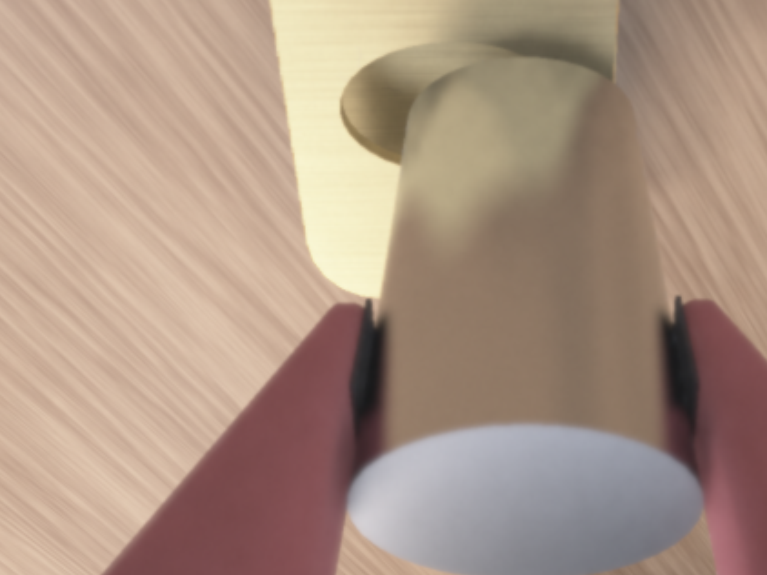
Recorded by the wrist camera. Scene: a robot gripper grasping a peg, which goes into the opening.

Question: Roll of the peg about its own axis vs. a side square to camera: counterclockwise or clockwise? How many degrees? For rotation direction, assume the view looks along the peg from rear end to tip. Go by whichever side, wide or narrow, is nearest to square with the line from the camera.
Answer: 0°

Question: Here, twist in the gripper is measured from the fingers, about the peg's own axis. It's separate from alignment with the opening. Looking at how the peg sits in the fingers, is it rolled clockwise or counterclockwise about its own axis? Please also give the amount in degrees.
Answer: 0°

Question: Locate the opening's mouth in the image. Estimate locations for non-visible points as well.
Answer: x=453, y=110

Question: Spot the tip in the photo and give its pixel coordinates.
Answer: x=521, y=124

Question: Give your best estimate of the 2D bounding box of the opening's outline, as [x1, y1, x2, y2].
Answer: [339, 42, 565, 173]

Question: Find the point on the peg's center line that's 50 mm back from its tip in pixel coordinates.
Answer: x=523, y=305

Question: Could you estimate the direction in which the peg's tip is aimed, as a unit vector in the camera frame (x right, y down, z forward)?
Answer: [0.01, -0.61, 0.79]

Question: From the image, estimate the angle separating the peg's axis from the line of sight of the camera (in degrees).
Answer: 28°

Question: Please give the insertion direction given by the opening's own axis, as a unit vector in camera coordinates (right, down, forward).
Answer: [0.01, -0.61, 0.79]

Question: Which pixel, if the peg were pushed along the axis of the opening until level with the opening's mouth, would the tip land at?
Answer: x=521, y=111

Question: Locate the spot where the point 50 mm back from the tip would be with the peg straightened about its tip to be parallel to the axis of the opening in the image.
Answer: x=523, y=305
